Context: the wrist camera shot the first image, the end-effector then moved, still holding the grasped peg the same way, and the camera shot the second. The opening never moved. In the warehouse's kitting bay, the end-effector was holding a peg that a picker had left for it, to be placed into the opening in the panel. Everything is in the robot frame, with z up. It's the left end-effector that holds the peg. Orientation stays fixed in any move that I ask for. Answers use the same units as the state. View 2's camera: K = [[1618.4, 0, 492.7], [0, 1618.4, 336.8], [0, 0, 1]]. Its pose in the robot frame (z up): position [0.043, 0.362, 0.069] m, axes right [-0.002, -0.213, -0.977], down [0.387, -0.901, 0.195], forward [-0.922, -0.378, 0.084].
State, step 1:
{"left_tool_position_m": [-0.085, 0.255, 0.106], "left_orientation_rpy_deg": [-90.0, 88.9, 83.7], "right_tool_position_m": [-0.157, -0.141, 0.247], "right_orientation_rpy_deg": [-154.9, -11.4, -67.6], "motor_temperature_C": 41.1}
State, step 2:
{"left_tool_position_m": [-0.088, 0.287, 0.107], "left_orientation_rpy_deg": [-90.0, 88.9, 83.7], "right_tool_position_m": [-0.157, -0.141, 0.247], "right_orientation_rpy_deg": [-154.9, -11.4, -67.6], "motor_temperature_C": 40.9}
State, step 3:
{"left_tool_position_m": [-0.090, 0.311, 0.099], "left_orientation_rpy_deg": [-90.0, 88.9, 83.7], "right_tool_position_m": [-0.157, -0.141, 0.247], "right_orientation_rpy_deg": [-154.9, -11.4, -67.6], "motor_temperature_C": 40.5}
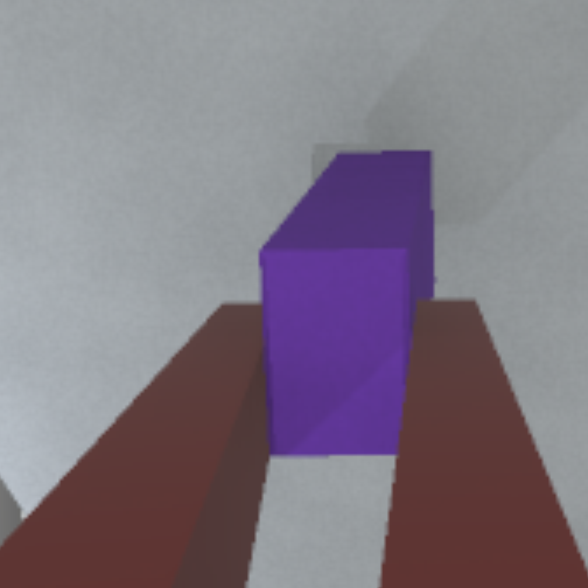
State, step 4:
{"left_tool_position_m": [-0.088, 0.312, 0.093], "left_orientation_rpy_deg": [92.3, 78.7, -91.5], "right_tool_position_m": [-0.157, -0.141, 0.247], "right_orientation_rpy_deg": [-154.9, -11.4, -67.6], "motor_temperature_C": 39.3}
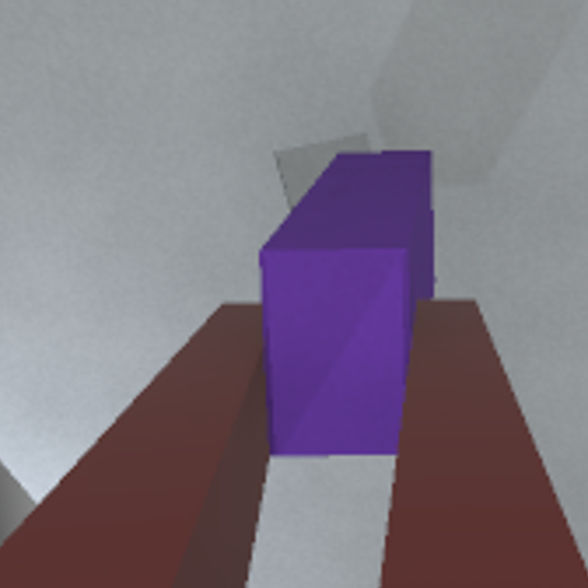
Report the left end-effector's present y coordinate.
0.312
